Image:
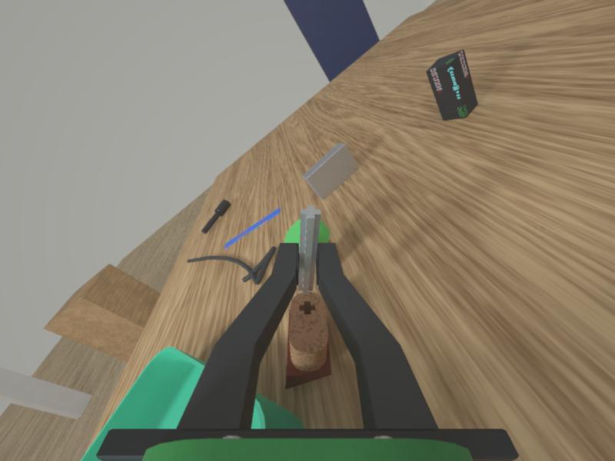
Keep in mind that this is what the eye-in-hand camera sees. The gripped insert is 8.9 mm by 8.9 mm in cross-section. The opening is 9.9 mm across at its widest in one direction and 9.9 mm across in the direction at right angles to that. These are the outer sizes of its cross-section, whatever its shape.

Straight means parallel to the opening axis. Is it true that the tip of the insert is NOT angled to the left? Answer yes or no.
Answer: no
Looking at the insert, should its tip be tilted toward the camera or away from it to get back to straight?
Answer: toward
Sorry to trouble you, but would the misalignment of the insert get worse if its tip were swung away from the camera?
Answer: Yes
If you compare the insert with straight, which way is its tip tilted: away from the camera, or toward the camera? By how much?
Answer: Away from the camera, 6.4 degrees
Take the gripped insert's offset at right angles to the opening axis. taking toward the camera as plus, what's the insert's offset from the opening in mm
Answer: -4.7 mm
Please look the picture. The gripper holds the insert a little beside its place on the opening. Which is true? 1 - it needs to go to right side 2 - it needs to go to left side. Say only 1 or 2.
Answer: 1
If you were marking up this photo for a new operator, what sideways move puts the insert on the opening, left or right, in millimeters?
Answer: Right, 1.2 mm
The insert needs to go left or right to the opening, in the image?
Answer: Right
